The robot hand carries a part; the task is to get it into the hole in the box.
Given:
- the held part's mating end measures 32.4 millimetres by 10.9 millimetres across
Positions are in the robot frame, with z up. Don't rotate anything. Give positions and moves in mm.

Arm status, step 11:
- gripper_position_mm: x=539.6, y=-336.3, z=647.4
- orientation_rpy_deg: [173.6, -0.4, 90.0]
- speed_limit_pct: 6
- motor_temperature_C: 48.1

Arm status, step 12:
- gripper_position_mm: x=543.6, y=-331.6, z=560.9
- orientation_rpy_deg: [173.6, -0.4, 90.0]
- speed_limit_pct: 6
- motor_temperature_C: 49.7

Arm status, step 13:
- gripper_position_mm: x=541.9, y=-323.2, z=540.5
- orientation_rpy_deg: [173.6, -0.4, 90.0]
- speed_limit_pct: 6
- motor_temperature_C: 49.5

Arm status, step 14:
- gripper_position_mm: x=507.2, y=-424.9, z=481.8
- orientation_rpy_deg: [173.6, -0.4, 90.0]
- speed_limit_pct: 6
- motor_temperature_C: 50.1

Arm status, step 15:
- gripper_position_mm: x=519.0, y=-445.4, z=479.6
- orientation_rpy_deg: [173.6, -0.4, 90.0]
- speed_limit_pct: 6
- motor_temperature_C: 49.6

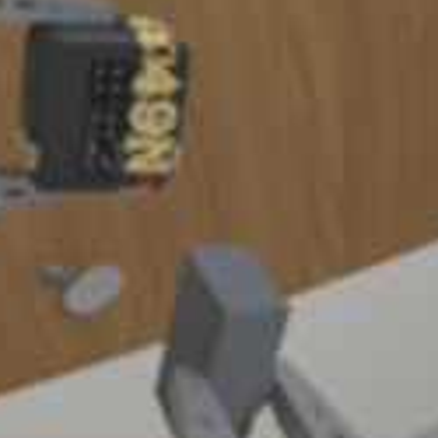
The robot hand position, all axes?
x=519.0, y=-445.4, z=479.6
